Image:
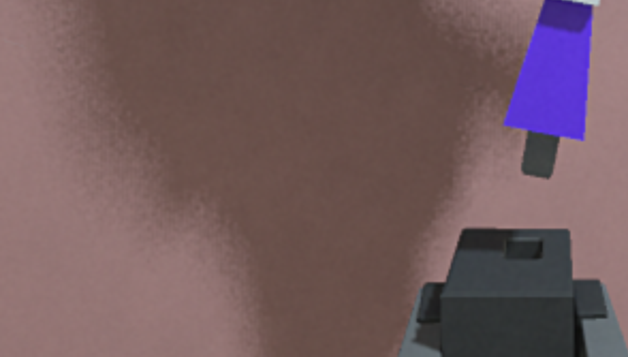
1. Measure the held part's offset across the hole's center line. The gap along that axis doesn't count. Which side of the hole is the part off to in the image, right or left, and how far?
Right, 2.8 mm
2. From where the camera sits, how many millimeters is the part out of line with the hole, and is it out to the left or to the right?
2.8 mm, to the right
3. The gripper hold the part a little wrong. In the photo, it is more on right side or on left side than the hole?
Right side
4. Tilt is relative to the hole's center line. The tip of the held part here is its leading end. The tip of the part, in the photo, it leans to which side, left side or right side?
left
